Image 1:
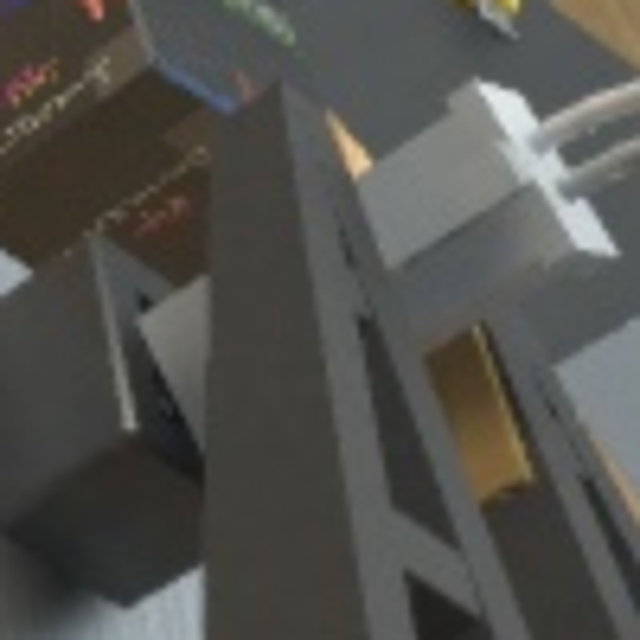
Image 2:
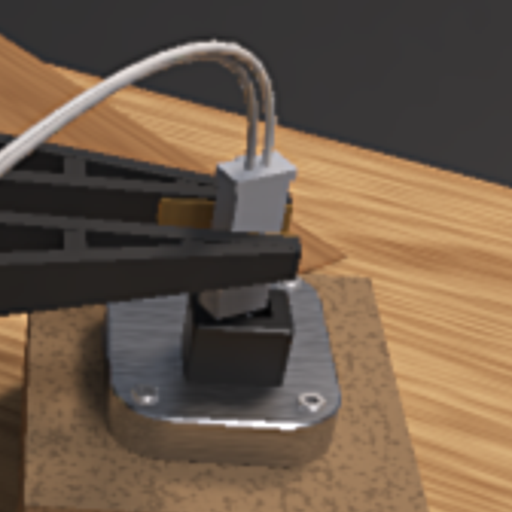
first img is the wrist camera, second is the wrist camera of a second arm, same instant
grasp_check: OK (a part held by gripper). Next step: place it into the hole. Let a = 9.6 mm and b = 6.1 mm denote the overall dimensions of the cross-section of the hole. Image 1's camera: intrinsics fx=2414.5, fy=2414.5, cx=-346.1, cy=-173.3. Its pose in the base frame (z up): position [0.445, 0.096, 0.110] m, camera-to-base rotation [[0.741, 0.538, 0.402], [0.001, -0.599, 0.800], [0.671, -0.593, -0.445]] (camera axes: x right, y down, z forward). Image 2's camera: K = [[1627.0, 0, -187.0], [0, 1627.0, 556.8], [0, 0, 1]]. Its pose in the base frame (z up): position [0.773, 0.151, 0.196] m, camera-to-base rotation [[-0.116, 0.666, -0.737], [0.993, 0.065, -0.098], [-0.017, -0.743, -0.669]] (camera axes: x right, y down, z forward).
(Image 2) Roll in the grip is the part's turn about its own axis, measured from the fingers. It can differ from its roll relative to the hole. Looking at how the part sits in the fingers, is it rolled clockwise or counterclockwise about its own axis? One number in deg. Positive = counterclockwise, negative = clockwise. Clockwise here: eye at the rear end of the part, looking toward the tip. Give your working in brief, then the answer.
Across its tip, its midline runs from [207, 311] to [256, 300]
Square in the fingers, that would run from [203, 304] to [260, 307]
So it's rolled about 27° counterclockwise
Final answer: 27
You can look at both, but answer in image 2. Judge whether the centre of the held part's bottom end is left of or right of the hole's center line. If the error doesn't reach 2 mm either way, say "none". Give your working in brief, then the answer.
Tip at [231, 306], hole at [241, 307]
Gap along the axis ≈ 0.2 mm
Pushed straight in, it lands at [231, 306]
Its miss has a component of 9.5 px left
Scale that way ≈ 6.32 px/mm
Offset = 9.5 / 6.32 = 1.5 mm
Final answer: none
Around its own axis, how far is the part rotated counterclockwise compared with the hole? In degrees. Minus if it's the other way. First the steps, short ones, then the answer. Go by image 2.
Across its tip, its midline runs from [207, 311] to [256, 300]
Matched to the hole, that would run from [203, 304] to [260, 307]
So it's rolled about 27° counterclockwise
Final answer: 27
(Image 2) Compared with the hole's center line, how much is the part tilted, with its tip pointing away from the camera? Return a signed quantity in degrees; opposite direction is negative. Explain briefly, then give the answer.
If it were straight, the part would be seen about 58° from end-on
It's seen about 58° from end-on
Its rear end leans 58 - 58 = 0°
Final answer: 0
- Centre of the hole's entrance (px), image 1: [182, 373]
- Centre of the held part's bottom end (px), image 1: [190, 393]
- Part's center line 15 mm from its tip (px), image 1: [396, 263]
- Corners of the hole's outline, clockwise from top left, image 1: [135, 288], [201, 334], [230, 461], [161, 414]
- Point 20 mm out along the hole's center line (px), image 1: [458, 196]
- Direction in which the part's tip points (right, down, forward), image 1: [-0.67, 0.59, 0.45]
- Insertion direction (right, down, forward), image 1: [-0.67, 0.59, 0.44]
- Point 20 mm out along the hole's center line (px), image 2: [262, 197]
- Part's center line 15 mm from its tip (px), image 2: [246, 224]
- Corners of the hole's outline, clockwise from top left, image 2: [210, 295], [269, 298], [273, 319], [212, 316]
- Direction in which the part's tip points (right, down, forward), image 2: [0.02, 0.74, 0.67]
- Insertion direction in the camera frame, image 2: [0.02, 0.74, 0.67]
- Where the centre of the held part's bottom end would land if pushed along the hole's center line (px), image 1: [188, 394]
